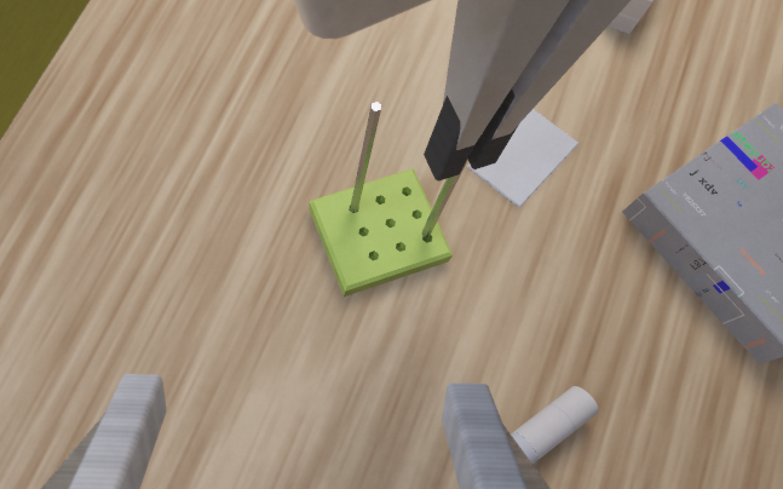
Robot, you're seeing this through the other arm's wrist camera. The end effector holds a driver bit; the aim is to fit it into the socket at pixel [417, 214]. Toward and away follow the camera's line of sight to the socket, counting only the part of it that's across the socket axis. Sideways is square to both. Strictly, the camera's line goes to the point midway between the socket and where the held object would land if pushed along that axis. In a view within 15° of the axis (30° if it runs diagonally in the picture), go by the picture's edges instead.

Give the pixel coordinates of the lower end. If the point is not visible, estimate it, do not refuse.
(425, 233)

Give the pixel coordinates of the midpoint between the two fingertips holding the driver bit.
(459, 158)

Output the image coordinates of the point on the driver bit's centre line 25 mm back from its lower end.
(437, 209)

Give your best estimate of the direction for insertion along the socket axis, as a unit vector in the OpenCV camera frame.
[0.00, 0.27, 0.96]

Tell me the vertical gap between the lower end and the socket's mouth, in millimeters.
0

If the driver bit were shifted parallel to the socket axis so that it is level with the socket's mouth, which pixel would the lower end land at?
(425, 233)

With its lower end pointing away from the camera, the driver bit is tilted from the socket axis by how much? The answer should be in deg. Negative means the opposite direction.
3

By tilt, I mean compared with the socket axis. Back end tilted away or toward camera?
toward

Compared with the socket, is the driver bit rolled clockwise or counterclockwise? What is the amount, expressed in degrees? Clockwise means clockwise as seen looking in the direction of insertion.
Unclear from this view: probably between 12° clockwise and 22° counterclockwise. A closer look or another angle would help.

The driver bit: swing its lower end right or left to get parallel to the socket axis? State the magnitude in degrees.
0°

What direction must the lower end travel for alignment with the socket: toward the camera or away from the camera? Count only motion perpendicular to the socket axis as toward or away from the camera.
Away

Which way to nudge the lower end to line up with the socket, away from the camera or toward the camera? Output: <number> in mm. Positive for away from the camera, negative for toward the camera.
7

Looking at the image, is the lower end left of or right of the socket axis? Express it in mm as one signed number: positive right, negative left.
7

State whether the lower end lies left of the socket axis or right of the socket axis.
Right
